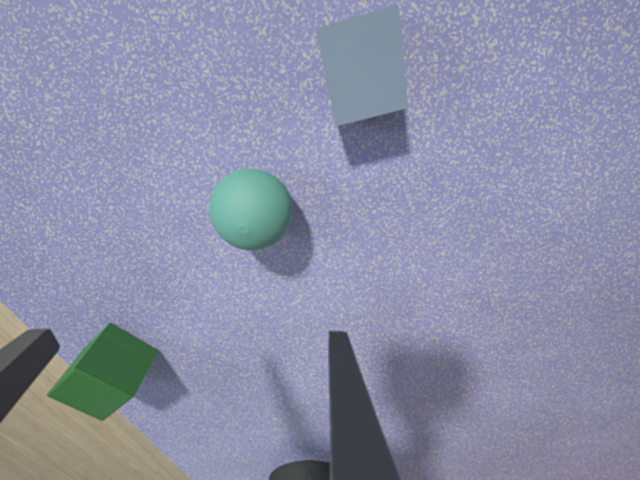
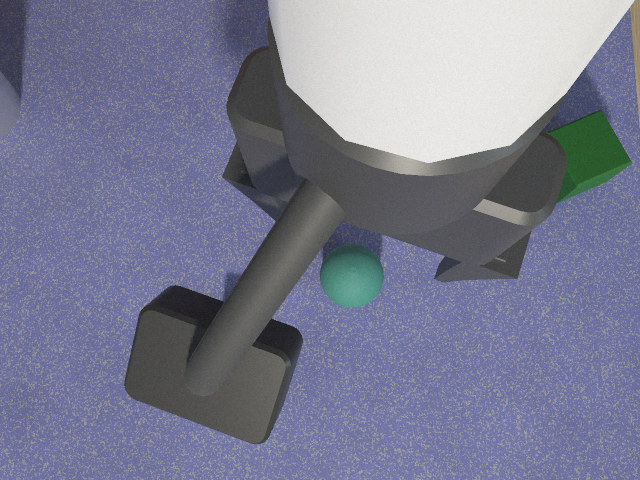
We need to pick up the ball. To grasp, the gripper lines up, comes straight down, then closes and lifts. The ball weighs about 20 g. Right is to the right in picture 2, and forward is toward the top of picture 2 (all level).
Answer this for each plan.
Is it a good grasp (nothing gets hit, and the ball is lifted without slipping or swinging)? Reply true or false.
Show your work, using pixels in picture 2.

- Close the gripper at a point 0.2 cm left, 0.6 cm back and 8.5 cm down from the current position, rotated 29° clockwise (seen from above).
Open fingertips: (313, 239) and (394, 329)
Their height above the table: 1.5 cm
Way in: clear.
The fingers overlap it by 2.5 cm from their tips.
Width at the pads: 3.9 cm
Once gripped, the pads press on it head-on.
Weight: about 20 g
Center of mass: (351, 275), 0.2 cm horizontally from the middle of where it's gripped
The pads can hold that.
Answer: true
